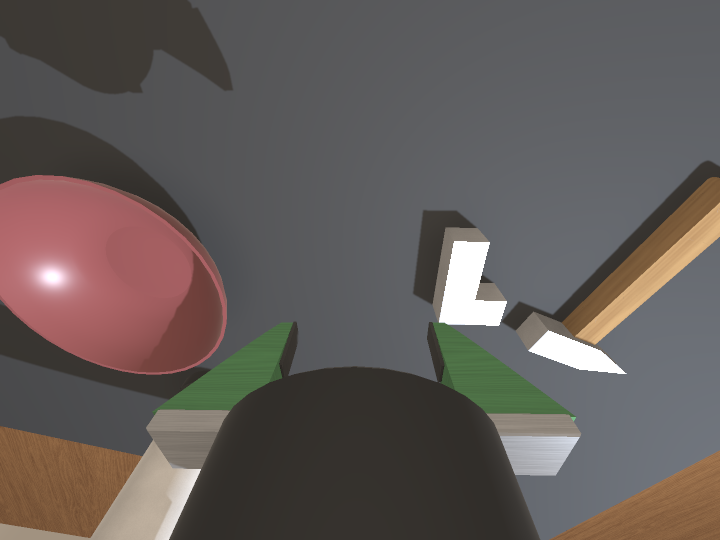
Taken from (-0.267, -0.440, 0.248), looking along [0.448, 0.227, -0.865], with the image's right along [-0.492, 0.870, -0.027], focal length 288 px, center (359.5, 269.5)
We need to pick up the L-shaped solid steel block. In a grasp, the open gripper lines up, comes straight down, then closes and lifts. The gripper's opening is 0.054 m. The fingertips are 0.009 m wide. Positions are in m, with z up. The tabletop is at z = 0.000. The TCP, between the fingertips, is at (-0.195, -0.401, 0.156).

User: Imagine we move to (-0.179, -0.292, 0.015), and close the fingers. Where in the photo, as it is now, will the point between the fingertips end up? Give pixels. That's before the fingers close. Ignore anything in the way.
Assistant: (457, 283)

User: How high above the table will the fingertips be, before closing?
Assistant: 0.015 m

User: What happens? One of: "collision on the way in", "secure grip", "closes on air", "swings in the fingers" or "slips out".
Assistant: secure grip

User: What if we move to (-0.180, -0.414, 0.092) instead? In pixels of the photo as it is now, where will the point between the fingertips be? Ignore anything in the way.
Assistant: (334, 265)

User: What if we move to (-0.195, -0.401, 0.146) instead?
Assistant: (362, 313)
